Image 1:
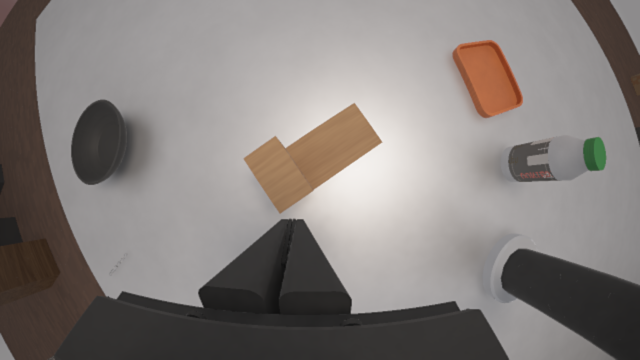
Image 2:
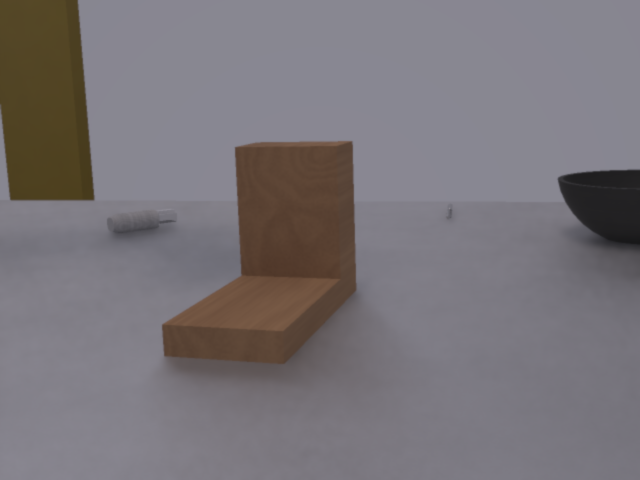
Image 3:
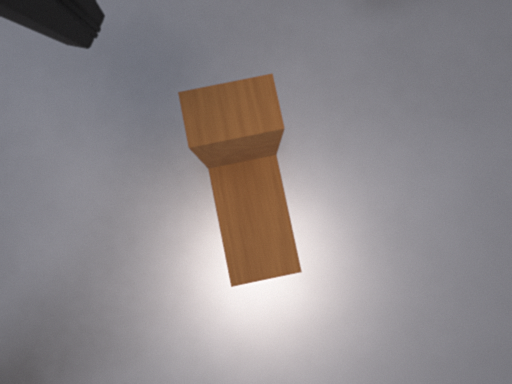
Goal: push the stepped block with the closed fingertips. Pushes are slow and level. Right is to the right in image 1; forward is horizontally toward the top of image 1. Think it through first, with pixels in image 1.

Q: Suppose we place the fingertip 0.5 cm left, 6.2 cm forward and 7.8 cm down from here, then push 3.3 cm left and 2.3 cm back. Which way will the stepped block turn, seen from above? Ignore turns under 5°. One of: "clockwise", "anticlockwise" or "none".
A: Center of mass: [301, 165]
Path: [296, 127] to [252, 157]
Looking along the push, its line passes 2.2 cm right of the center of mass.
Pushing on the right turns it counterclockwise.
Answer: anticlockwise
